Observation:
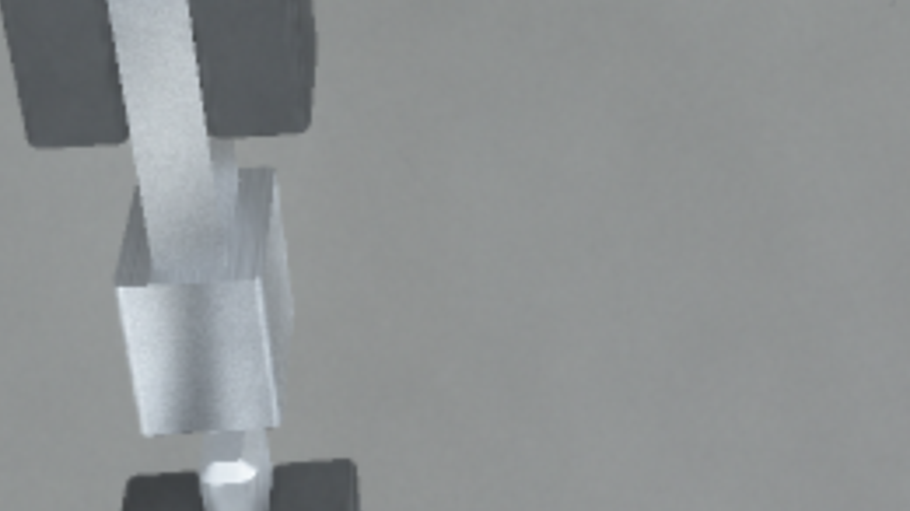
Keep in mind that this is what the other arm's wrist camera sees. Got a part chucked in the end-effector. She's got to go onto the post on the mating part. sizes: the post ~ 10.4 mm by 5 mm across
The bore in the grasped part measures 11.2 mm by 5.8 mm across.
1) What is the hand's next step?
It's lined up and straight, so guide it straight on.
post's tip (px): x=230, y=432
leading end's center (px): x=220, y=370
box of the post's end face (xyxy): [212, 403, 247, 462]
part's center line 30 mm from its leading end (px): x=170, y=47
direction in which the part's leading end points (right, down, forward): [0.03, 0.84, 0.53]
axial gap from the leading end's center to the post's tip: 6.5 mm
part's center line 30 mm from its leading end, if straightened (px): x=170, y=47
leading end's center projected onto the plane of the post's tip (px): x=230, y=432
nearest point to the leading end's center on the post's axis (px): x=220, y=370
